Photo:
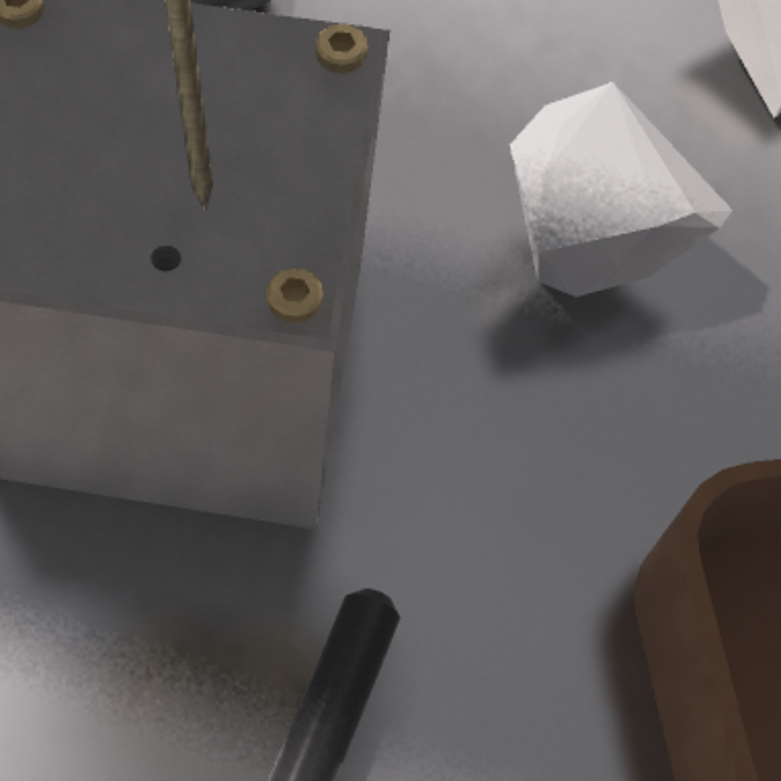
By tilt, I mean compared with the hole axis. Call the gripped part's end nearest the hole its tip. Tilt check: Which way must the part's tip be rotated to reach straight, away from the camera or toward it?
The tip must be rotated 9.2° away from the camera.
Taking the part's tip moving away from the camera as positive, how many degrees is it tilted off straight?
-9.2°
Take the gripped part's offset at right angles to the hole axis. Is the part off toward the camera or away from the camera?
toward the camera
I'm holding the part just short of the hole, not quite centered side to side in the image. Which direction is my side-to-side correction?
Leftward.
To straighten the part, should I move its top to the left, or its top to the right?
Top to the right
